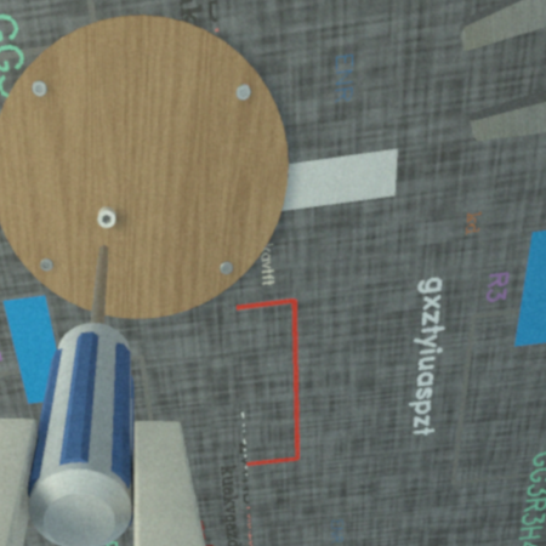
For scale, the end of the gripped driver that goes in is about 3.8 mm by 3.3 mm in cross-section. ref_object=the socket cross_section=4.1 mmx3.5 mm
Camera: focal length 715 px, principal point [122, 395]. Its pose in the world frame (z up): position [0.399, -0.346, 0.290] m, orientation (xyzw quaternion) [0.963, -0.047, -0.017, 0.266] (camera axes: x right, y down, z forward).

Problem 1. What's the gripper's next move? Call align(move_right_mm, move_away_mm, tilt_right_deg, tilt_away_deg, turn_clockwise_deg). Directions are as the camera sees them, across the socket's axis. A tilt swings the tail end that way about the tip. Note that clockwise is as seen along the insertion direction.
align(0.0, 0.0, 0, 0, 0)

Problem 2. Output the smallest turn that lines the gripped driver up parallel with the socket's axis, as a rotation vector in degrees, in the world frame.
[0, 0, 0]

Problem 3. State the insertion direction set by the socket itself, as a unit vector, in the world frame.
[0.00, 0.00, -1.00]

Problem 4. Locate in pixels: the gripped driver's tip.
[103, 249]

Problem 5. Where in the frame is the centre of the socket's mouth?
[106, 219]

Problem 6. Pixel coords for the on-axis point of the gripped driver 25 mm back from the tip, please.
[101, 275]

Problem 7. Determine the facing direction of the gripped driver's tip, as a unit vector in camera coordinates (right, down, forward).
[0.01, -0.51, 0.86]

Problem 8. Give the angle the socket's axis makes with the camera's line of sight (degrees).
17°

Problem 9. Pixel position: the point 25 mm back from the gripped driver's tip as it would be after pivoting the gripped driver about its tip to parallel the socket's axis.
[101, 275]

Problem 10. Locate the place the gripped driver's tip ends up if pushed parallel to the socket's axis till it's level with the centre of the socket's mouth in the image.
[106, 219]
